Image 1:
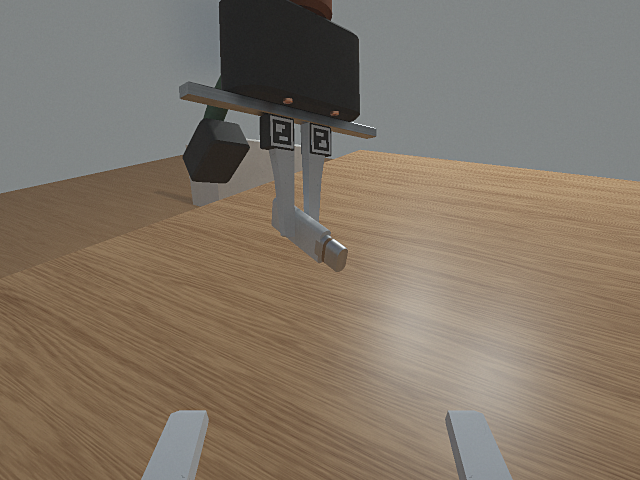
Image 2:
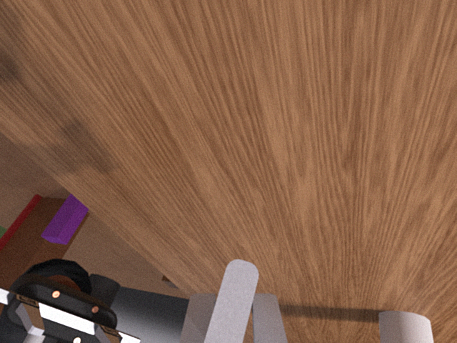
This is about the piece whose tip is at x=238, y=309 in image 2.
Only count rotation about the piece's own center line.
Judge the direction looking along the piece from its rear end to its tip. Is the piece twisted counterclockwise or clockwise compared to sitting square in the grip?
Clockwise
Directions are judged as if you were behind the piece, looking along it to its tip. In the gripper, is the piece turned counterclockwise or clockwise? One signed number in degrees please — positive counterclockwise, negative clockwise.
-17
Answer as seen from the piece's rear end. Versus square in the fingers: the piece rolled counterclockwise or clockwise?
Clockwise
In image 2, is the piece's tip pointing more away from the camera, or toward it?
Away
